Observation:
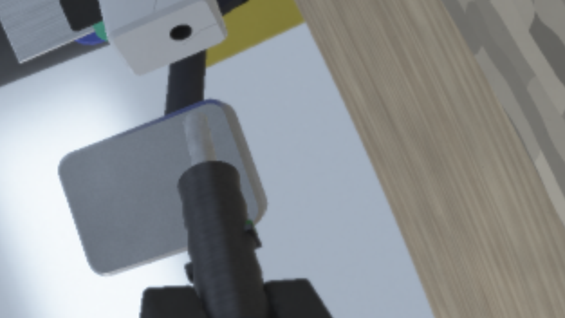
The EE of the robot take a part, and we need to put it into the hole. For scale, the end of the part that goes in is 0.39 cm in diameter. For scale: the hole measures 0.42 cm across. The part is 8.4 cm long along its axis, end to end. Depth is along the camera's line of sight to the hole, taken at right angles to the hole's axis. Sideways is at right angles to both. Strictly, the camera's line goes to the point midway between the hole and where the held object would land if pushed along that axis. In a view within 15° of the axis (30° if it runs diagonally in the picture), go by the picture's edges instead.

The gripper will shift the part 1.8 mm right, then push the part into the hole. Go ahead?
No. Tilt the part's back end 2° right and 12° away from the camera, pivoting on its leading end. Then make that move, and slide it straight in.
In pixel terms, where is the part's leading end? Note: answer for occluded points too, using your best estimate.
x=195, y=120
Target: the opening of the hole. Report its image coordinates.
x=180, y=32
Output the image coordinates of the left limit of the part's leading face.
x=183, y=123
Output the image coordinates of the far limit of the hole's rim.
x=183, y=40
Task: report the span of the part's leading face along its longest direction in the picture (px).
24 px
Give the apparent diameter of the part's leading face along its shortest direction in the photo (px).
18 px
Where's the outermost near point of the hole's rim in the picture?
x=178, y=25
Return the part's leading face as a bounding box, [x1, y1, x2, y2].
[183, 111, 207, 129]
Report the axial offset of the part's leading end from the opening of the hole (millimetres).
18.6 mm
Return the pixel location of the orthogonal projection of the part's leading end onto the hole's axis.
x=206, y=117
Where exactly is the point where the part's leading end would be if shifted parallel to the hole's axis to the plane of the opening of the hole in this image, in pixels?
x=171, y=35
